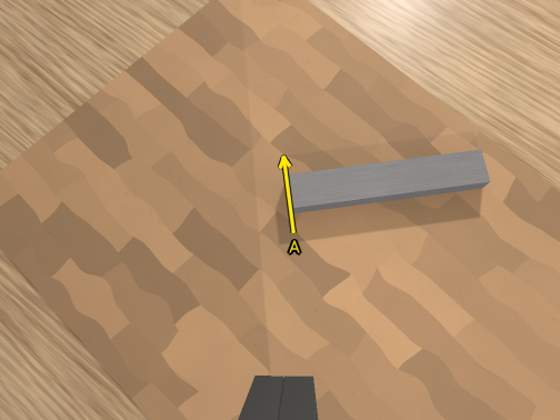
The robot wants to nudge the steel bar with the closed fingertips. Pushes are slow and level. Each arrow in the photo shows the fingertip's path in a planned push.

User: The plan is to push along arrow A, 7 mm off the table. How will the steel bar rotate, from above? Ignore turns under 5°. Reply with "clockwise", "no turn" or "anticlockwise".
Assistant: clockwise
